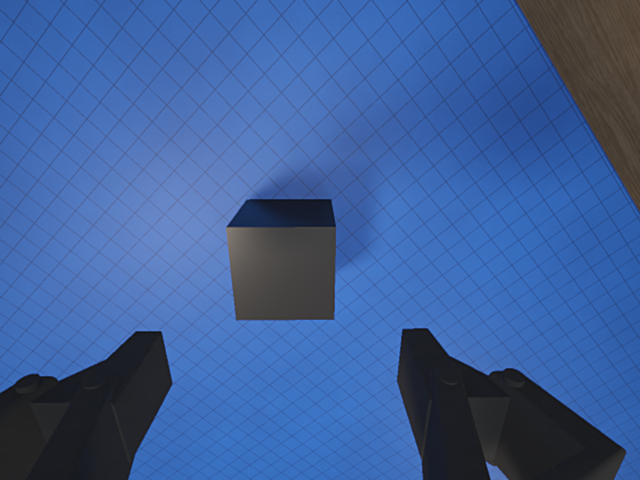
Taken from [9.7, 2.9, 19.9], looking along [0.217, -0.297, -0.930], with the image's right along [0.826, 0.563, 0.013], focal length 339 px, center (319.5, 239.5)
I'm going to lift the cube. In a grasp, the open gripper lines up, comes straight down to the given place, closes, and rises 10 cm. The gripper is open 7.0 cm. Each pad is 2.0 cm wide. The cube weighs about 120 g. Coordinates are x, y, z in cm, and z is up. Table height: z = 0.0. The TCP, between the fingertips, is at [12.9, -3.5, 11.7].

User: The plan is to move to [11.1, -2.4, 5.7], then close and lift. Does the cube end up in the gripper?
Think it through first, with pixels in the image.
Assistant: Open fingertips: [196, 231] and [354, 230]
Their height above the table: 5.7 cm
Way in: clear.
Between the pads: nothing. They close 0.6 cm short of it.
Answer: No
